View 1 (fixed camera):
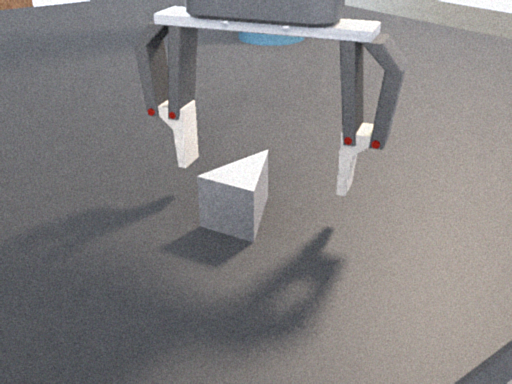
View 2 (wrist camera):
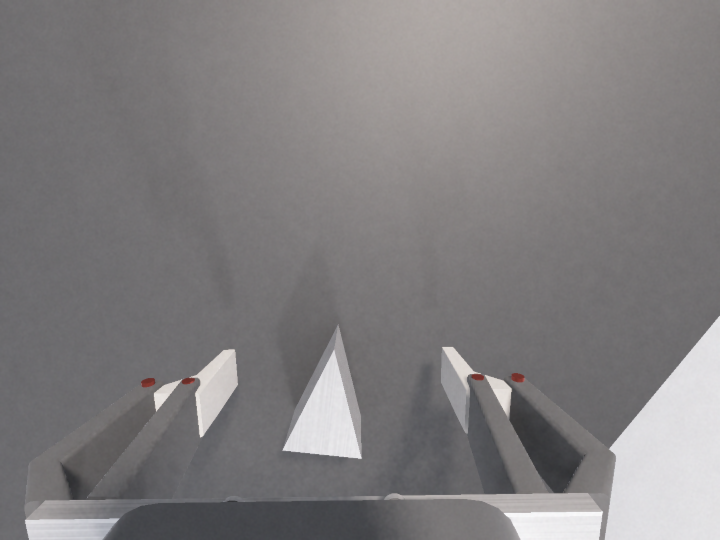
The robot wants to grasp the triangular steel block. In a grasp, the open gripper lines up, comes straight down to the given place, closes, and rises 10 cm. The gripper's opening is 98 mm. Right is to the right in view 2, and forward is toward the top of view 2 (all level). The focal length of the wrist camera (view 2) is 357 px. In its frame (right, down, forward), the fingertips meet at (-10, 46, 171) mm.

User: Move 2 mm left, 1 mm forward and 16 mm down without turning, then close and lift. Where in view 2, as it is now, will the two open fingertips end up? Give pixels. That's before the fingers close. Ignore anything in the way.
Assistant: (242, 352) and (431, 349)

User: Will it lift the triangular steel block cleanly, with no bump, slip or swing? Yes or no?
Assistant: Yes
